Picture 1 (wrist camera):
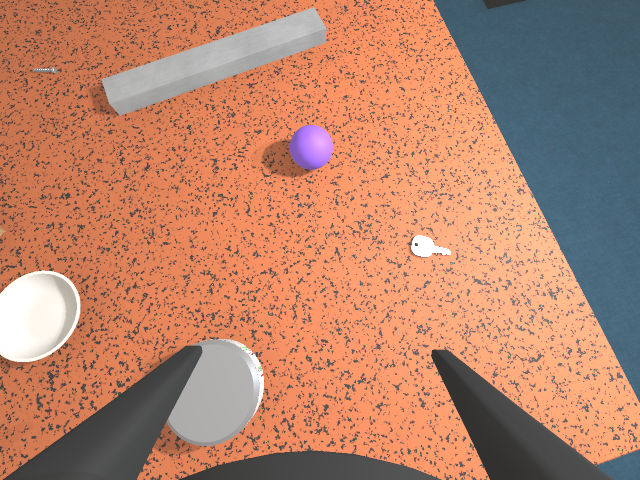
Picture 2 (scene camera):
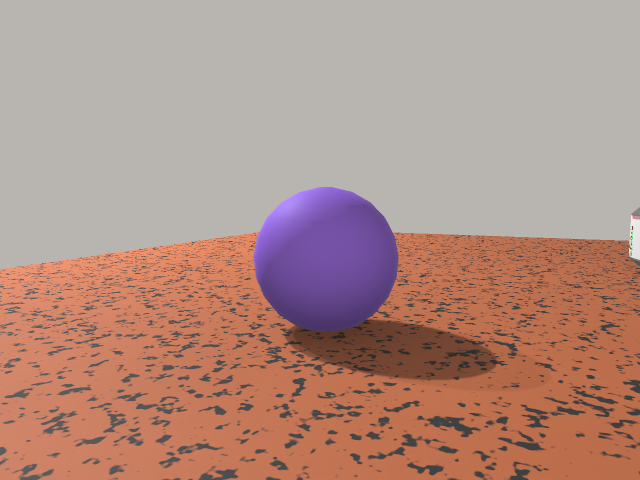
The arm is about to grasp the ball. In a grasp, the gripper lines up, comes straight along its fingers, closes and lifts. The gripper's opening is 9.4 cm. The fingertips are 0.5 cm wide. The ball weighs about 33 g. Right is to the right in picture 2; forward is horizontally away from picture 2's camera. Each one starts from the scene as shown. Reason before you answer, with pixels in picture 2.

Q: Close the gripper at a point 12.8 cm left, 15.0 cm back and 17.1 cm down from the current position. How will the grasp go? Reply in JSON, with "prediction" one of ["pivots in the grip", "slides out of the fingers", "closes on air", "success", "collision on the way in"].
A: Open fingertips: (245, 239) and (460, 262)
Their height above the table: 2.6 cm
Way in: clear.
The fingers overlap it by 1.8 cm from their tips.
Width at the pads: 4.4 cm
Once gripped, the pads press on it about 15° from head-on.
Weight: about 33 g
Center of mass: (326, 259)
The pads can hold that.
Answer: {"prediction": "success"}

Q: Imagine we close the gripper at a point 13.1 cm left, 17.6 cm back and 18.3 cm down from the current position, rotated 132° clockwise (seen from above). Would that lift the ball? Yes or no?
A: Open fingertips: (158, 303) and (478, 296)
Their height above the table: 1.4 cm
Way in: clear.
The fingers overlap it by 1.1 cm from their tips.
They only catch its edge, so the first finger pushes it aside.
Answer: No

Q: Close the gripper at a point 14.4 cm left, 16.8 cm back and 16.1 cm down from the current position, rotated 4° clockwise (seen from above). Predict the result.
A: Open fingertips: (200, 217) and (407, 232)
Their height above the table: 3.6 cm
Way in: clear.
The fingers overlap it by 1.0 cm from their tips.
They meet a corner or a slope.
That's too steep for friction to hold.
Answer: It slips out as the fingers close.

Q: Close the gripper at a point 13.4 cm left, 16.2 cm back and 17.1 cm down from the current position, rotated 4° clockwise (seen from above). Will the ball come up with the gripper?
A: Open fingertips: (232, 241) and (443, 269)
Their height above the table: 2.6 cm
Way in: clear.
The fingers overlap it by 2.4 cm from their tips.
Width at the pads: 4.4 cm
Once gripped, the pads press on it about 15° from head-on.
Weight: about 33 g
Center of mass: (326, 259)
The pads can hold that.
Answer: Yes
